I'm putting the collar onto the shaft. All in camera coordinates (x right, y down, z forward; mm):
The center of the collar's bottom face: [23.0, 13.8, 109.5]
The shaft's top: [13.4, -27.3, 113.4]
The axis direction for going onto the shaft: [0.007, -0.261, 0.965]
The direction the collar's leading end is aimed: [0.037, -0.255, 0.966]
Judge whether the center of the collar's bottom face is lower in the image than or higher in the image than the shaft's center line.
lower

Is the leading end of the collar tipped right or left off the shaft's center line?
right

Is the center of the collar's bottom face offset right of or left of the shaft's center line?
right

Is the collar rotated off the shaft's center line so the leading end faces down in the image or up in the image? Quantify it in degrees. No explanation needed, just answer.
0°
